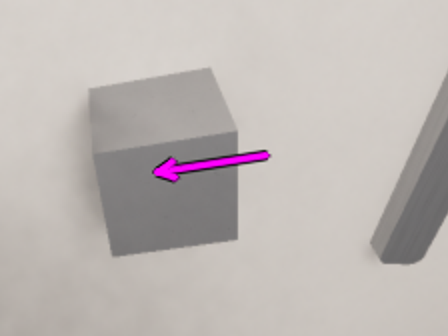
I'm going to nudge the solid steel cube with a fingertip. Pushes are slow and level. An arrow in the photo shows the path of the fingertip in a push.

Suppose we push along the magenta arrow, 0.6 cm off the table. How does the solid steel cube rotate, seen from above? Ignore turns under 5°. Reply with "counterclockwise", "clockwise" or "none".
clockwise
